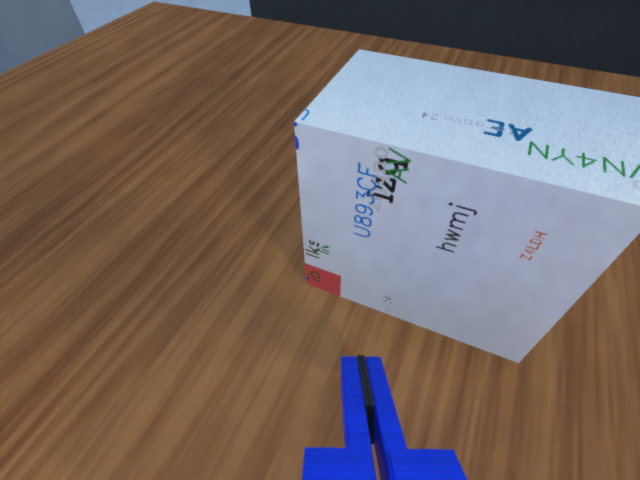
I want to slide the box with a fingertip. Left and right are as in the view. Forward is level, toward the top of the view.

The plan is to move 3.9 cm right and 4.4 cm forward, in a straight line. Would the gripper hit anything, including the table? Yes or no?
Yes
